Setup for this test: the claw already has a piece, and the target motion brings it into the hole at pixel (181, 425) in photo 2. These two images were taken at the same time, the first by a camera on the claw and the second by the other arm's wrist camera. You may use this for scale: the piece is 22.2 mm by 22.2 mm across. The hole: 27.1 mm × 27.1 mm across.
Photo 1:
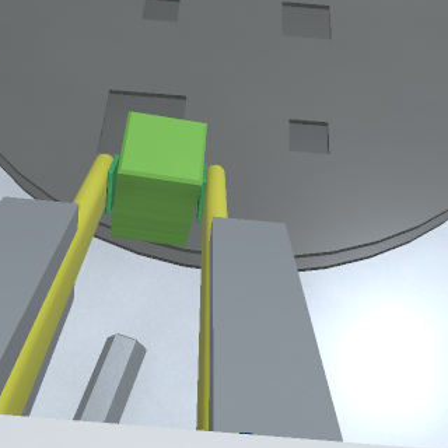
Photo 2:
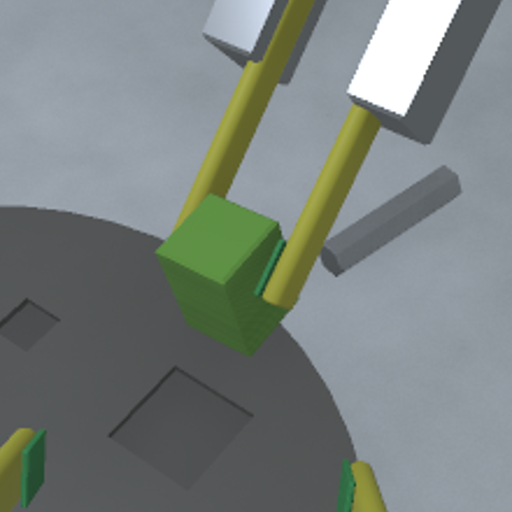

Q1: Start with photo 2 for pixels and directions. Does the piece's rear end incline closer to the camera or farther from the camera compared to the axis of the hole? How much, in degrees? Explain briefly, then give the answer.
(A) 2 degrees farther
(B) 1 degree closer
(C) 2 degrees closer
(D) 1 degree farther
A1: If it were straight, the piece would be seen about 38° from end-on
It's seen about 40° from end-on
Its rear end leans 40 - 38 = 2° farther from the camera, so its leading end points closer to the camera
Answer: A
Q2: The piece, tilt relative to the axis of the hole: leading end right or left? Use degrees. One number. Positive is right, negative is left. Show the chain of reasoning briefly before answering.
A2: Leading end at x=243, y=314
30 mm back along its center line: x=217, y=240
If it were straight, that would be at x=235, y=238
The difference has a component of 18.1 px left
At about 4.06 px/mm, that's 18.1 / 4.06 = 4.5 mm
Its rear end leans asin(4.5 / 30) = 9° that way, so its leading end points right
Answer: 9
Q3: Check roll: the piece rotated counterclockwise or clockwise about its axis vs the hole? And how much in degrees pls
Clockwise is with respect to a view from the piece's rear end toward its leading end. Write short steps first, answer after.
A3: Across its leading end, its midline runs from x=221, y=341 to x=266, y=288
Matched to the hole, that would run from x=221, y=341 to x=266, y=288
So it's rolled about 0°
Answer: 0 degrees
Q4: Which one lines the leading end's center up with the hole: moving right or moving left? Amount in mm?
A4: 21.2 mm left
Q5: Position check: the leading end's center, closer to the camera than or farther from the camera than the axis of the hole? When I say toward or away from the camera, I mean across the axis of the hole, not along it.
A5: Farther
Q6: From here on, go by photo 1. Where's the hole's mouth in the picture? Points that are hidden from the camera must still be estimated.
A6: x=143, y=123
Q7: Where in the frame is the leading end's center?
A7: x=152, y=212
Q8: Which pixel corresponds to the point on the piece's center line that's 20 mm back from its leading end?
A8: x=159, y=172
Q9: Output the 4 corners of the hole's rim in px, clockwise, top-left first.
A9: x=109, y=89, x=186, y=95, x=179, y=159, x=96, y=152
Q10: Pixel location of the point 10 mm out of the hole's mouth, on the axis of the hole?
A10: x=142, y=104
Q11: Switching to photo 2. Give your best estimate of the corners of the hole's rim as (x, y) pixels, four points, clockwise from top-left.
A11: x=175, y=365, x=254, y=415, x=187, y=491, x=107, y=435
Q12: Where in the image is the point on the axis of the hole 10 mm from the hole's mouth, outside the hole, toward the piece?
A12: x=176, y=404
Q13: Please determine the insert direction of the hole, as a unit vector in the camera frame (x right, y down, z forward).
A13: [0.03, 0.52, 0.85]
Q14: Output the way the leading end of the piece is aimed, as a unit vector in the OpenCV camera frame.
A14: [0.18, 0.51, 0.84]
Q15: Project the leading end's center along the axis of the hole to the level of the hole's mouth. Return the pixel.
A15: x=244, y=321
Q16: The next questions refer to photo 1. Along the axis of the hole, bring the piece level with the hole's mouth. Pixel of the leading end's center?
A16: x=152, y=217
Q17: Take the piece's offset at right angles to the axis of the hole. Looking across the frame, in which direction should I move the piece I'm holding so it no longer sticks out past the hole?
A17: To the left.
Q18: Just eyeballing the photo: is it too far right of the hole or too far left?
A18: It's too far right.
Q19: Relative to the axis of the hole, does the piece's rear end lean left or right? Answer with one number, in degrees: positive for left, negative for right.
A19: -8
